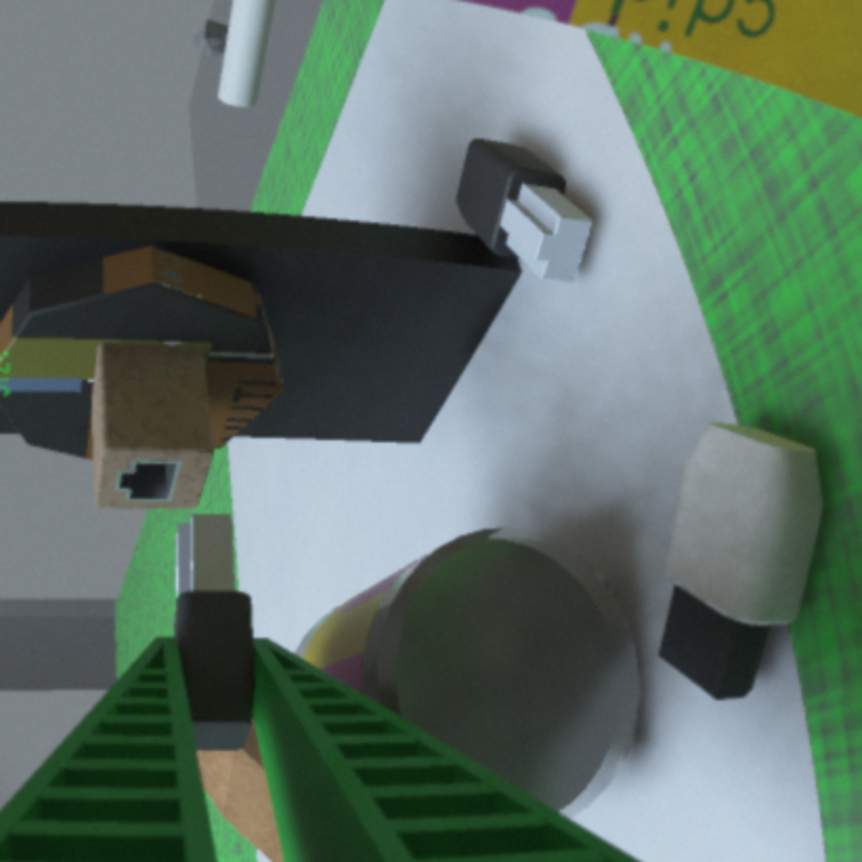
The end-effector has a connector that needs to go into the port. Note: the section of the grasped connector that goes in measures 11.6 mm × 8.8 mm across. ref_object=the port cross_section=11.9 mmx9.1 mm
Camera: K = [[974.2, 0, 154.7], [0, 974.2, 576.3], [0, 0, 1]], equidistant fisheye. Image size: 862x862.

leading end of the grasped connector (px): [209, 530]
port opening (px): [152, 481]
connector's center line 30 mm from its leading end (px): [213, 699]
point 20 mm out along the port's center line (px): [159, 584]
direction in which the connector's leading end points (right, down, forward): [0.00, -0.89, 0.45]
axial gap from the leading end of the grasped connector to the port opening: 11 mm
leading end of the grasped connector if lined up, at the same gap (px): [156, 538]
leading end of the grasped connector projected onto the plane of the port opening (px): [204, 473]
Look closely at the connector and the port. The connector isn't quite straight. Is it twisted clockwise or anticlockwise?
anticlockwise
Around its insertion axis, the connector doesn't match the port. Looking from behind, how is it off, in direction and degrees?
Counter-clockwise by 6°
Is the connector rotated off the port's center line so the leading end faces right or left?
right
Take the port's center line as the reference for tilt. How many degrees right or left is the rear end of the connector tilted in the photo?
3° left.
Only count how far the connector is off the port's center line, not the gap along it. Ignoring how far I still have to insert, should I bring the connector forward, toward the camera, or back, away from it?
I should bring it back.
